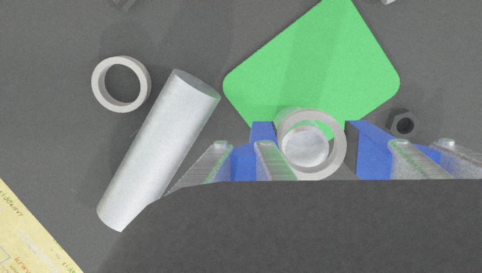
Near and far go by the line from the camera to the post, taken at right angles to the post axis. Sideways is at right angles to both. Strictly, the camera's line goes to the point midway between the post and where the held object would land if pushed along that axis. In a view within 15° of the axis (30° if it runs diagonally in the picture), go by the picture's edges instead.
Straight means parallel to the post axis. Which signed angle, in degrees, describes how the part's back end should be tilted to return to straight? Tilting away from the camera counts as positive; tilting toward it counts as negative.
+6.3°
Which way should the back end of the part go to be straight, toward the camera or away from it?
Away from the camera, by 6.3°.
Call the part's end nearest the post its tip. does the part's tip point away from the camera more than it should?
yes
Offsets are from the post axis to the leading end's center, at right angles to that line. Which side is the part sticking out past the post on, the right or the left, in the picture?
right
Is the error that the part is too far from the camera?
No
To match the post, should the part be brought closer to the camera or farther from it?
Farther
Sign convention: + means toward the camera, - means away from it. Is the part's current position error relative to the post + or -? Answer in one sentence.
The error is +.
